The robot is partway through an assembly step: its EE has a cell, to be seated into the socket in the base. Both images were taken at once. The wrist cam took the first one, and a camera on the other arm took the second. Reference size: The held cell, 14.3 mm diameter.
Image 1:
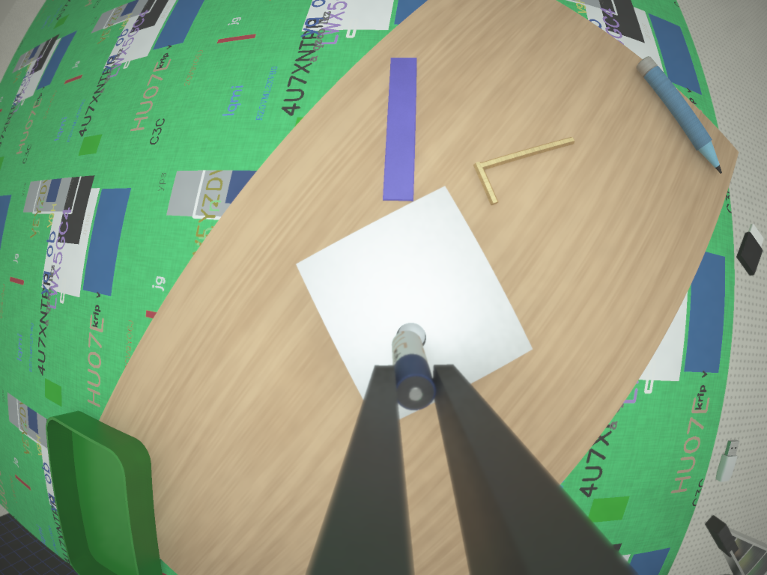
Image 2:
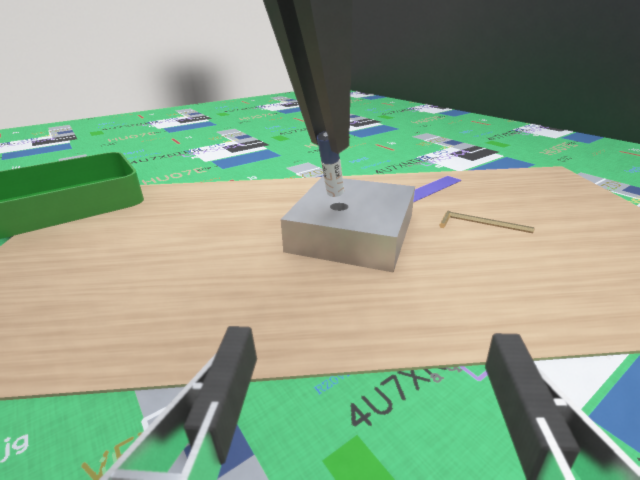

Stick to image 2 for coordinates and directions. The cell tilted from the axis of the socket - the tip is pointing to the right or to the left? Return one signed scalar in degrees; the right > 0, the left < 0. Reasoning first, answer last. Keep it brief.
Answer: Tip at (335, 191)
50 mm back along its center line: (326, 135)
If it were straight, that would be at (335, 128)
The difference has a component of 8.8 px to the left
At about 1.39 px/mm, that's 8.8 / 1.39 = 6.3 mm
Its rear end leans asin(6.3 / 50) = 7° that way, so its tip points to the right
Answer: 7
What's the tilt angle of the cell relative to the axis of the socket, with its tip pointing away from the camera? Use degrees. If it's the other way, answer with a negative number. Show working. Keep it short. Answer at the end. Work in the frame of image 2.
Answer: If it were straight, the cell would be seen about 67° from end-on
It's seen about 53° from end-on
Its rear end leans 67 - 53 = 14° nearer to the camera, so its tip points further from the camera
Answer: 14
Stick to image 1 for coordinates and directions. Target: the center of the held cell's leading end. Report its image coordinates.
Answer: (406, 344)
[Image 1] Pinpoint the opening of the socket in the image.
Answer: (411, 337)
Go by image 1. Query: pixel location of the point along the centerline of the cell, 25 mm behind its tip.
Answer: (410, 365)
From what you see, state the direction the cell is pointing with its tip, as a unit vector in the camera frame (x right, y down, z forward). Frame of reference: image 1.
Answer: [0.00, -0.19, 0.98]
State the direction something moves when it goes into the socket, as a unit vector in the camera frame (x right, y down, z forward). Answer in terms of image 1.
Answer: [0.09, 0.08, 0.99]
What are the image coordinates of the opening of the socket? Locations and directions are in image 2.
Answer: (339, 206)
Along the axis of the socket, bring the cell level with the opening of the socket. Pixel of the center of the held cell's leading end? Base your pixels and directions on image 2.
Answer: (335, 206)
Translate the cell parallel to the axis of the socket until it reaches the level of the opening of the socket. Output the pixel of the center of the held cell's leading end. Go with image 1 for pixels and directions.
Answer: (407, 342)
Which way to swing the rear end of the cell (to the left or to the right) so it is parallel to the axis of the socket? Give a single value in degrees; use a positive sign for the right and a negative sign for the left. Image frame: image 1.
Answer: -5
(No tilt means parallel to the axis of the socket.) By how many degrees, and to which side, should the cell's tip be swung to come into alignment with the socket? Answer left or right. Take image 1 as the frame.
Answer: 5 degrees, right
